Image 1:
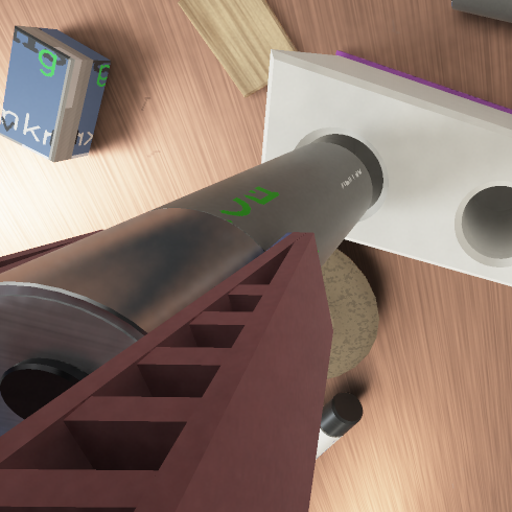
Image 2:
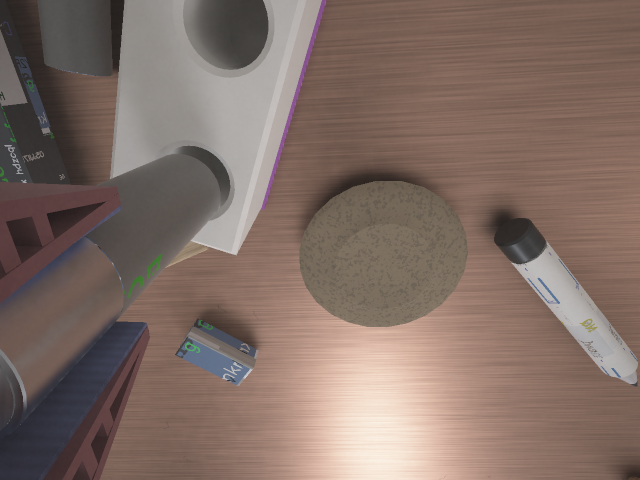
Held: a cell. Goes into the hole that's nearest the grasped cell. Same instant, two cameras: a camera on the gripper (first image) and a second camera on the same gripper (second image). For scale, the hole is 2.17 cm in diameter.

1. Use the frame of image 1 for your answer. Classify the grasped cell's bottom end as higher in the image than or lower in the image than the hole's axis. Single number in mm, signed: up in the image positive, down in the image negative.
0
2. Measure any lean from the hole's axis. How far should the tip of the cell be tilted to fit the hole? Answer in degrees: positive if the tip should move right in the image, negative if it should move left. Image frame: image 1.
+2°
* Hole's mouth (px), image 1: (339, 177)
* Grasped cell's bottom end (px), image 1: (329, 185)
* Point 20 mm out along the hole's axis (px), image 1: (307, 199)
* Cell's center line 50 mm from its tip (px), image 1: (202, 281)
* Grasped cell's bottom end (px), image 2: (184, 191)
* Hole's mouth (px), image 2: (192, 183)
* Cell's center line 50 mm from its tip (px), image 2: (57, 280)
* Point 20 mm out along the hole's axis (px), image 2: (164, 206)
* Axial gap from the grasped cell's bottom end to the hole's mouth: 7 mm
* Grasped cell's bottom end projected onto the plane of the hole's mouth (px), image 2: (193, 183)
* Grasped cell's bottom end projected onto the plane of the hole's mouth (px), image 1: (340, 178)
